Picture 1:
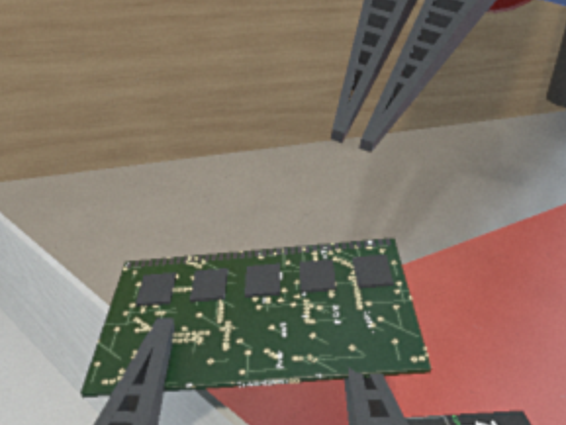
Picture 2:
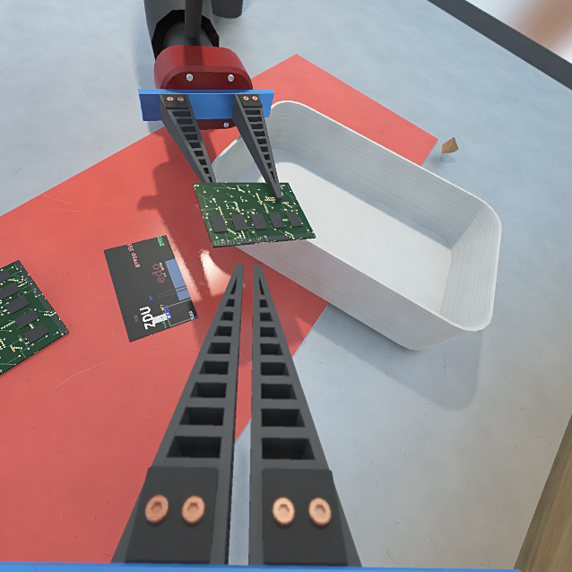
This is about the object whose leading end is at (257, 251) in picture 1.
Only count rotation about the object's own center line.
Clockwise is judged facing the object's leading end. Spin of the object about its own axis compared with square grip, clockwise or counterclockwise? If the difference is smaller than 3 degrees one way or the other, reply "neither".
Clockwise

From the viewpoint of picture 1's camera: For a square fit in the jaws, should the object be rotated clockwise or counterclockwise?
Clockwise

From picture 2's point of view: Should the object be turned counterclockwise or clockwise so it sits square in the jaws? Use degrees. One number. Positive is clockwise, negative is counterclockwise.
-7

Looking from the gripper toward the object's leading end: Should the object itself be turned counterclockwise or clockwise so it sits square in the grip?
Clockwise
